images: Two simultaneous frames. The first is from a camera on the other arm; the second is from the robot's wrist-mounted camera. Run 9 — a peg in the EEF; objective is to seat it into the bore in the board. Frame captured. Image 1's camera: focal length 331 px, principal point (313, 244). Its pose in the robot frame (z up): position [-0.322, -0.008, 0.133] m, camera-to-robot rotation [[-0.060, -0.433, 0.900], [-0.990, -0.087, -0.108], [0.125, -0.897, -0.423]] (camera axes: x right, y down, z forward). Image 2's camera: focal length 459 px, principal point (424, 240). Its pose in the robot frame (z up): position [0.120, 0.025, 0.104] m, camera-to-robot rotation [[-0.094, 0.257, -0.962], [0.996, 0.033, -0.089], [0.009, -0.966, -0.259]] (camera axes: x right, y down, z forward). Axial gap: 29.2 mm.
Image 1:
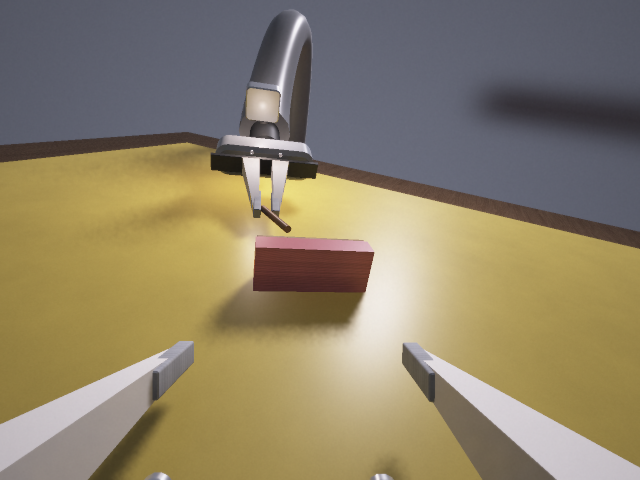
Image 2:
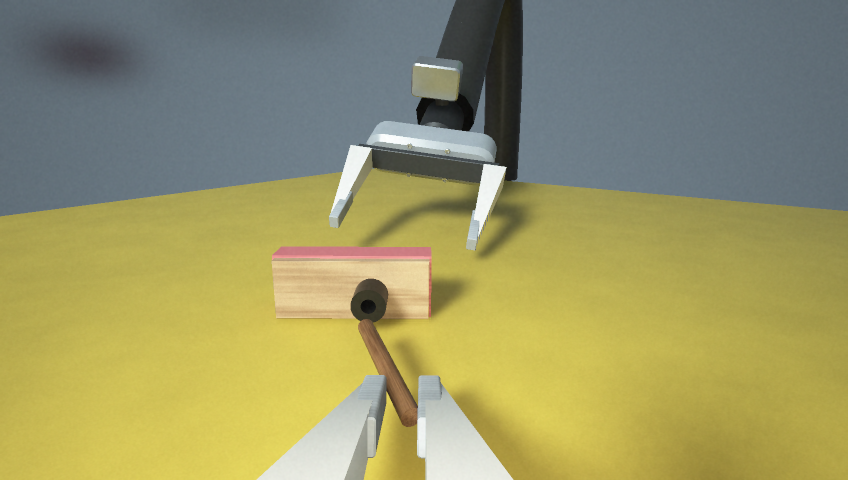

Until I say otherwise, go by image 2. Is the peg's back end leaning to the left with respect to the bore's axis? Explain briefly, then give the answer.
Tip at (365, 326)
50 mm back along its center line: (400, 396)
If it were straight, that would be at (347, 396)
The difference has a component of 52.0 px to the right
At about 3.12 px/mm, that's 52.0 / 3.12 = 16.7 mm
Its back end leans asin(16.7 / 50) = 20° that way, so its tip points to the left
So: No

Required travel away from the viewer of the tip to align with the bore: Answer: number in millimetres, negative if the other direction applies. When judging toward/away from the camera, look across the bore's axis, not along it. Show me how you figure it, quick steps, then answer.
Image 2: tip at (365, 326), bore at (368, 306)
Image 1: tip at (287, 229), bore at (293, 248)
Let g be the gap along the axis, d the offset away from image 2's camera, and s the offset to the right in image 2
s ≈ 1.1 mm
In image 2 it looks 8.1 mm out along the axis: 0.41 g + 0.91 d - 0.01 s = 8.1
In image 1 it looks 17.3 mm out along the axis: 0.46 g - 0.88 d + 0.04 s = 17.3
Solving: g = 29.3 mm, d = -4.3 mm
So: 4.3

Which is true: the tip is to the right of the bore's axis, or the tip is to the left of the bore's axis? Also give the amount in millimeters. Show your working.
Tip at (365, 326), bore at (368, 306)
Gap along the axis ≈ 29.2 mm
Pushed straight in, it lands at (372, 299)
Its miss has a component of 2.3 px to the right
Scale that way ≈ 2.07 px/mm
Offset = 2.3 / 2.07 = 1.1 mm
So: 1.1 mm right

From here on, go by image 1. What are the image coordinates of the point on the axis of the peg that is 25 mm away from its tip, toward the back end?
(276, 219)

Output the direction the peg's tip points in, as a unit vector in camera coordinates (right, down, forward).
[0.48, 0.39, -0.78]

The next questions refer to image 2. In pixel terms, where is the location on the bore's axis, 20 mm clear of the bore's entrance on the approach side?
(363, 324)

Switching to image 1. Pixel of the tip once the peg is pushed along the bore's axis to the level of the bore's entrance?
(291, 244)

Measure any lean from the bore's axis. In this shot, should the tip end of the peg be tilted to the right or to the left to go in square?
It should be tilted to the left.
